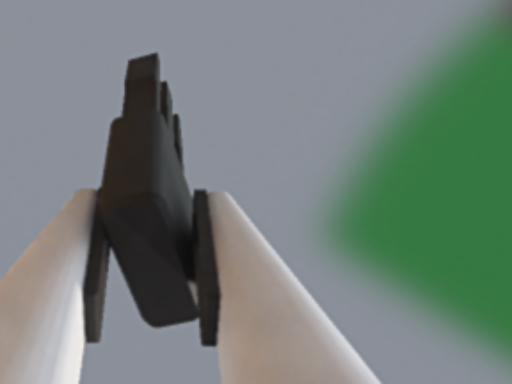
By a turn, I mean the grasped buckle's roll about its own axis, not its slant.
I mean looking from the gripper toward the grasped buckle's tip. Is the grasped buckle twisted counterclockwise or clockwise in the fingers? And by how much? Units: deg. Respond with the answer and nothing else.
18° counterclockwise
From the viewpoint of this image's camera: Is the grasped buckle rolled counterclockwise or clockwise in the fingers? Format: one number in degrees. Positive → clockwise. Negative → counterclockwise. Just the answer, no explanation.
-18
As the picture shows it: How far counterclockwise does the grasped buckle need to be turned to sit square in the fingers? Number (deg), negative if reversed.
-18
